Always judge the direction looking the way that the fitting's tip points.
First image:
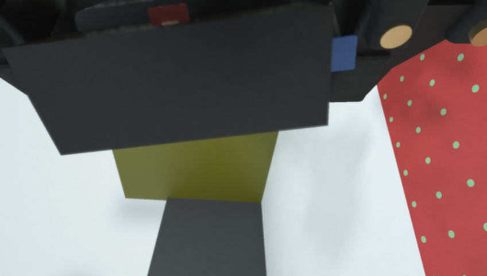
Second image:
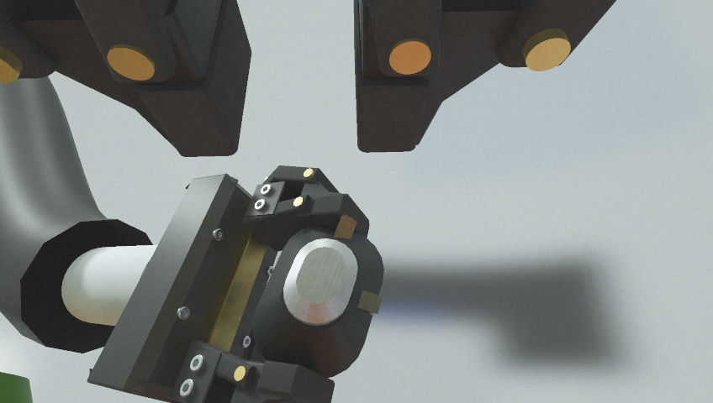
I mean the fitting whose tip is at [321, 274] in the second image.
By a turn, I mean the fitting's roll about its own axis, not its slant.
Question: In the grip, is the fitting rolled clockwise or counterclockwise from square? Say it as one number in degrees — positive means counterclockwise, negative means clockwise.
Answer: 6
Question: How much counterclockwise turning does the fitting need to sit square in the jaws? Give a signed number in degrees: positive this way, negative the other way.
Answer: -6
